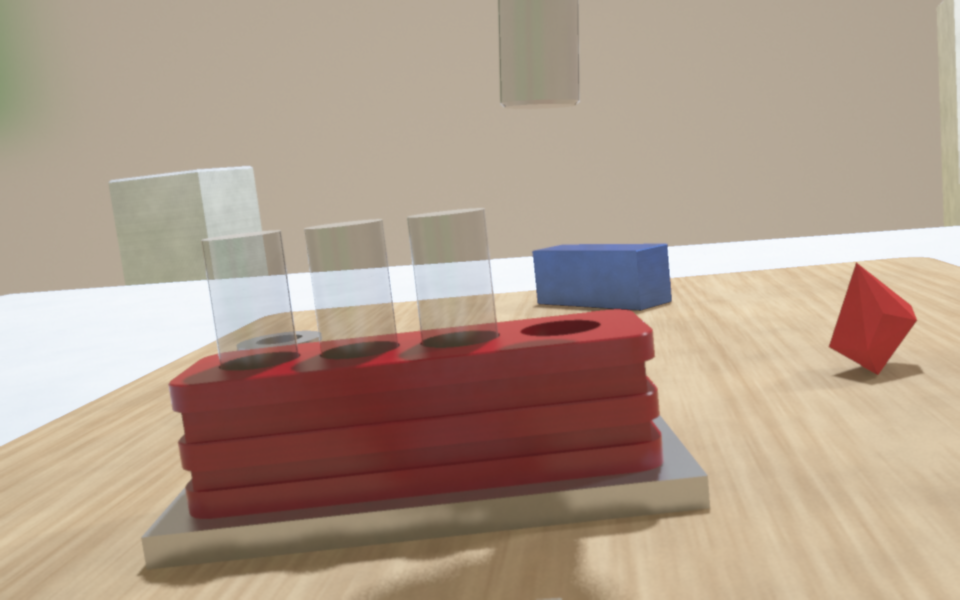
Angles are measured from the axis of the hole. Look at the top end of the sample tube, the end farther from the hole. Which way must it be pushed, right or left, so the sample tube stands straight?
Left
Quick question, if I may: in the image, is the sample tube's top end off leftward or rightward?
It is off 5° rightward.
